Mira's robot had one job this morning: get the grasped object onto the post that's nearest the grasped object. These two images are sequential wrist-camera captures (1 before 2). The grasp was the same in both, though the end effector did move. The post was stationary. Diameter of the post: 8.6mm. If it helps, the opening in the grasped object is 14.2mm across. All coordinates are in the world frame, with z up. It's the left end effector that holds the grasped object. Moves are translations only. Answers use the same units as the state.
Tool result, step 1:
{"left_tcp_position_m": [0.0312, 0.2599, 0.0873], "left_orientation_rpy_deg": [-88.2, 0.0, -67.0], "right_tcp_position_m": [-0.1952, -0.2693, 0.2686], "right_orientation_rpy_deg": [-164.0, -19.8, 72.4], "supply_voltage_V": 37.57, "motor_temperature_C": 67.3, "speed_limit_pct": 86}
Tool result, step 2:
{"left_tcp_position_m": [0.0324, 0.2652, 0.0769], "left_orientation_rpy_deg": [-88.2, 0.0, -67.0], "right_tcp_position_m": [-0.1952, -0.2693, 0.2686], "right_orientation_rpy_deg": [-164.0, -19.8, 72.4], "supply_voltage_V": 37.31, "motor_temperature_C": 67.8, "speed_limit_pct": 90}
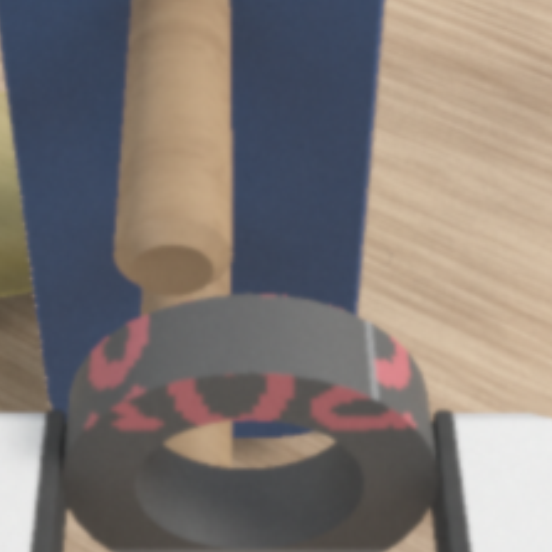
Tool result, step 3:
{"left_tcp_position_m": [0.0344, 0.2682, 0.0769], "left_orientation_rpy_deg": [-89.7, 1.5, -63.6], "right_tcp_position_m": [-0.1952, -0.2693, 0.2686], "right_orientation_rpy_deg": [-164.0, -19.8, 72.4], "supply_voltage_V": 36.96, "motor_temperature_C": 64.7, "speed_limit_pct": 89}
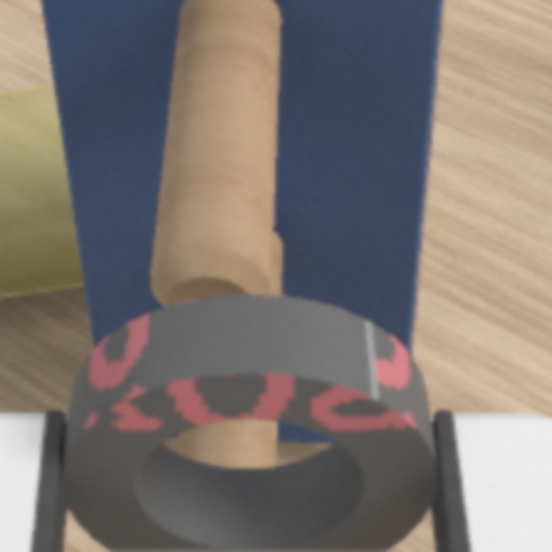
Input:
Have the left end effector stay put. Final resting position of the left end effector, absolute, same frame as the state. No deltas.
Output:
[0.0344, 0.2682, 0.0769]
